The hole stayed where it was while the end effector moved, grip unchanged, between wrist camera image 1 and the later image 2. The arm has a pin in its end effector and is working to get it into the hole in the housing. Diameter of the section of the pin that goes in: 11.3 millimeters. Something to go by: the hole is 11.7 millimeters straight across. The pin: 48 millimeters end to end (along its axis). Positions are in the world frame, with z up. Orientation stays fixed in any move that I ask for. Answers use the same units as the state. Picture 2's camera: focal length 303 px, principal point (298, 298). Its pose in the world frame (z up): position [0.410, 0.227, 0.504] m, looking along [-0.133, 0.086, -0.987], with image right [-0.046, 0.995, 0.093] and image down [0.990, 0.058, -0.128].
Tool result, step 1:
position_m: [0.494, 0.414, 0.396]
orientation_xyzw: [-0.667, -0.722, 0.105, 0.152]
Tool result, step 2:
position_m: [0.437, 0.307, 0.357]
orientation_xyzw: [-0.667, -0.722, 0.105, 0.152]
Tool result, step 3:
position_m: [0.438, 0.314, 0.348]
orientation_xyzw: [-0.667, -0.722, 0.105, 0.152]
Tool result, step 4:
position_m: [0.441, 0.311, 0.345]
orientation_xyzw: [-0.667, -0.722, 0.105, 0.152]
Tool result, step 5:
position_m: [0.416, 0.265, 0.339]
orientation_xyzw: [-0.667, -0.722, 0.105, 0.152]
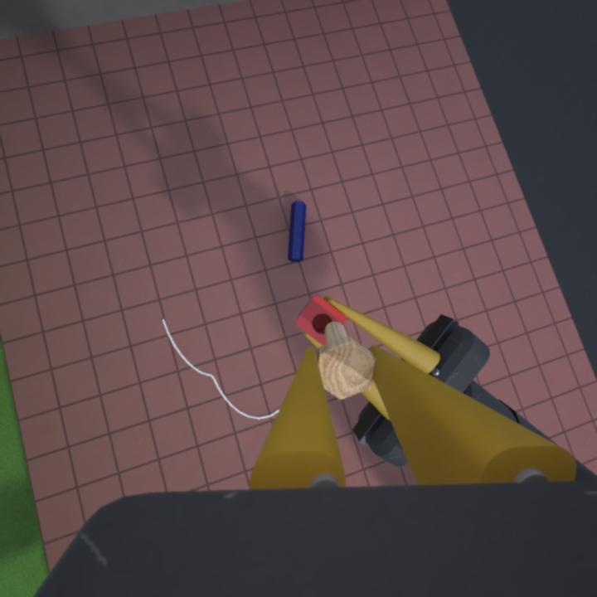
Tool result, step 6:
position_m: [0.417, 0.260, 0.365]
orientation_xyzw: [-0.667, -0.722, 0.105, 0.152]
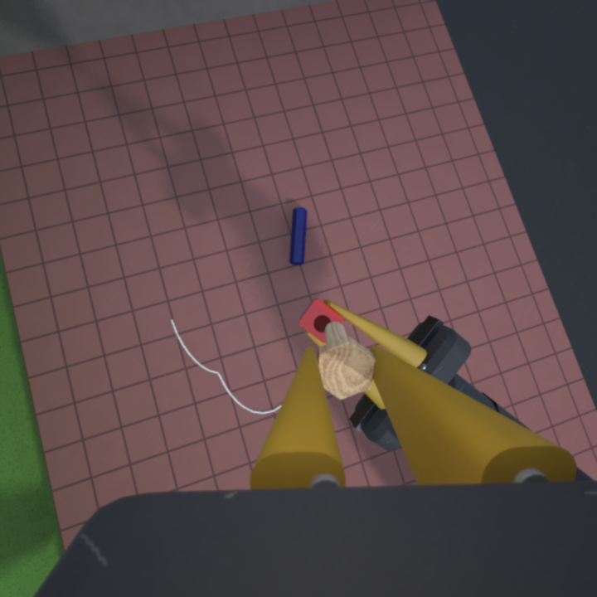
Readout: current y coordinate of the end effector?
0.260
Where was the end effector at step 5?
[0.416, 0.265, 0.339]
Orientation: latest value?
[-0.667, -0.722, 0.105, 0.152]
